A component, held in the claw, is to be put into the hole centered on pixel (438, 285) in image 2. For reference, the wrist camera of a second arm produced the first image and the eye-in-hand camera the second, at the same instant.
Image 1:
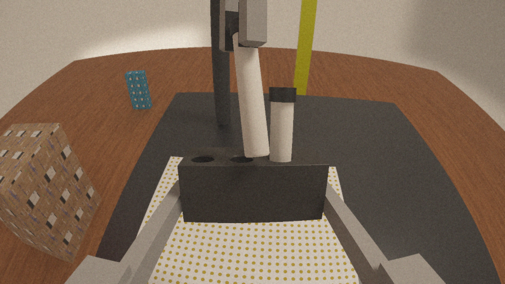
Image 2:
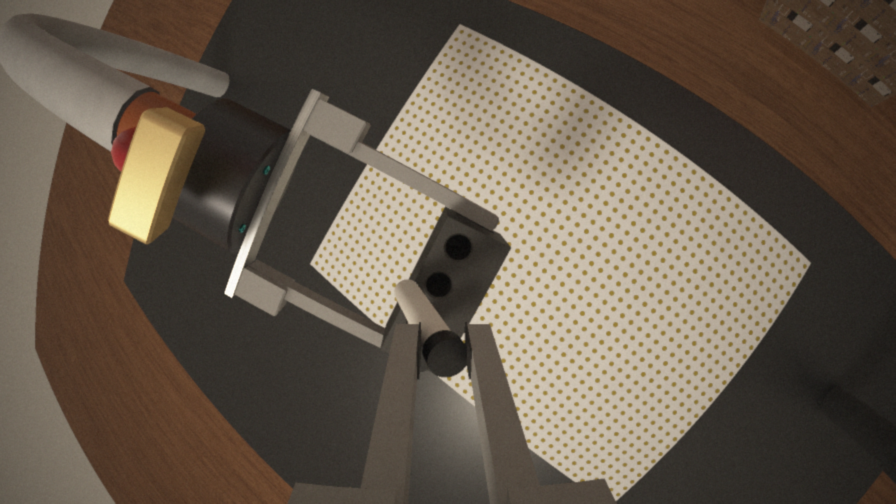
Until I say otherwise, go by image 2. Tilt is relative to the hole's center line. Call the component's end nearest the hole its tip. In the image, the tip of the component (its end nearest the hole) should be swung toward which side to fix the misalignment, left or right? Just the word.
right
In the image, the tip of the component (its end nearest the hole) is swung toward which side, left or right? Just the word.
left
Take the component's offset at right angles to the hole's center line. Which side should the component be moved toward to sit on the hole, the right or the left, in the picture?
right
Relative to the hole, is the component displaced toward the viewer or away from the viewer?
Away from the viewer
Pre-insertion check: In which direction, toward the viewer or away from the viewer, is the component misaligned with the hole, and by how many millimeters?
Away from the viewer, 1.5 mm
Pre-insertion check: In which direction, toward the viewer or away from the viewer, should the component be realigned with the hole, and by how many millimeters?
Toward the viewer, 1.5 mm
